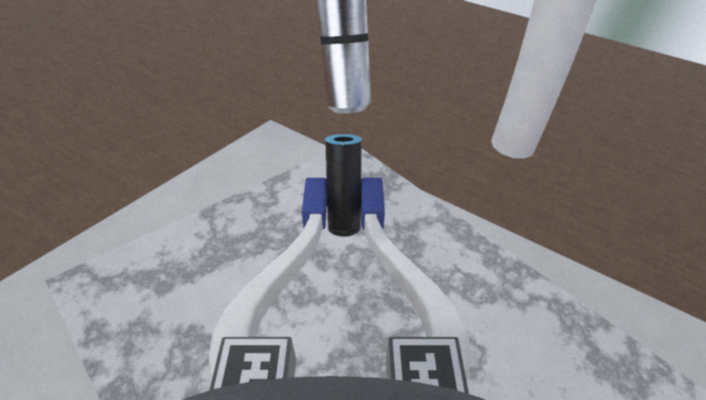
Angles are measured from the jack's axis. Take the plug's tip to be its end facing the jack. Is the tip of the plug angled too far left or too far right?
Too far right
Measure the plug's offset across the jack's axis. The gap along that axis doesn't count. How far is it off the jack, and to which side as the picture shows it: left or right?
1.2 mm to the right
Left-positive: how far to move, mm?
1.2 mm
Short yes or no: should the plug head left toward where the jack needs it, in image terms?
Yes
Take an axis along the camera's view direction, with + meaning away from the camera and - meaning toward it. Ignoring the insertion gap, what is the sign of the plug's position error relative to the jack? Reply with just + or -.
-
